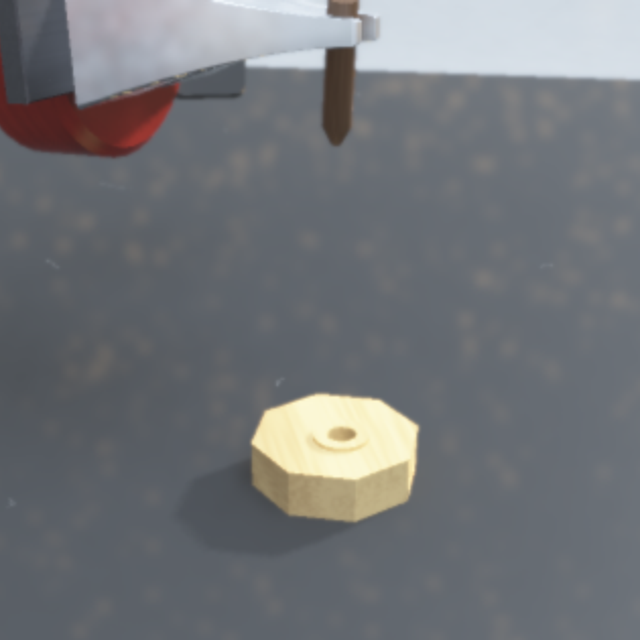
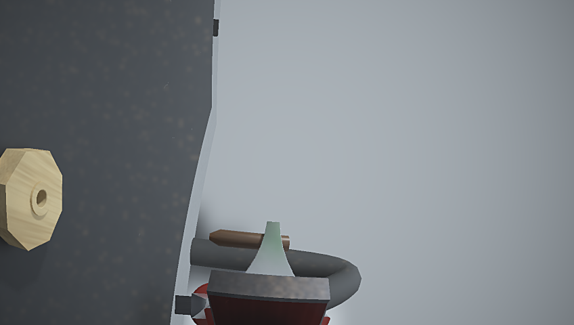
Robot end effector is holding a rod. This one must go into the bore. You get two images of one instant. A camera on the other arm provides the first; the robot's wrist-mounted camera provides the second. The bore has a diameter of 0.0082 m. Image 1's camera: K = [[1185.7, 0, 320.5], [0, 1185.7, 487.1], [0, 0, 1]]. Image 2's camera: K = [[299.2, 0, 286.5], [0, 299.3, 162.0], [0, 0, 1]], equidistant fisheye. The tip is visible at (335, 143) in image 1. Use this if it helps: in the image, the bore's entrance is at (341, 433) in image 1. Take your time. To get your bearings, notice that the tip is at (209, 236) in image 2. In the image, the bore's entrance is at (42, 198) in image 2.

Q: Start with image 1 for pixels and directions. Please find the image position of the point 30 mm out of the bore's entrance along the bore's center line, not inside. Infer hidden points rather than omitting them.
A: (343, 334)
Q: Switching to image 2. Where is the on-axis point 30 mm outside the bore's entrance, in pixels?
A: (94, 209)
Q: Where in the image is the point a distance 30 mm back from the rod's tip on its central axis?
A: (280, 243)
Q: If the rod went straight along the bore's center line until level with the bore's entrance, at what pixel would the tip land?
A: (44, 208)
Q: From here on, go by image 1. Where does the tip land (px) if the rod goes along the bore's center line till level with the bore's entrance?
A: (331, 442)
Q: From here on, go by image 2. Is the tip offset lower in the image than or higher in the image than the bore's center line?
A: Lower
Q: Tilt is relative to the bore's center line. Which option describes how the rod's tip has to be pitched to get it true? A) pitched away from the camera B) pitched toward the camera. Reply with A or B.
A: A
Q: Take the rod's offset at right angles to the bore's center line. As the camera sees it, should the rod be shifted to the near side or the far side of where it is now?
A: the near side
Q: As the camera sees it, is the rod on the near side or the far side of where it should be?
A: the far side
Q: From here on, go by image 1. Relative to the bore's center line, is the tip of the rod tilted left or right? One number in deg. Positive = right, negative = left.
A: -2
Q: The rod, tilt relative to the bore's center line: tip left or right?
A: Left
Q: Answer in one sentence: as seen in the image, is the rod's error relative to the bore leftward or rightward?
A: Its error is leftward.
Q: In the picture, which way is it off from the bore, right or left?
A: left
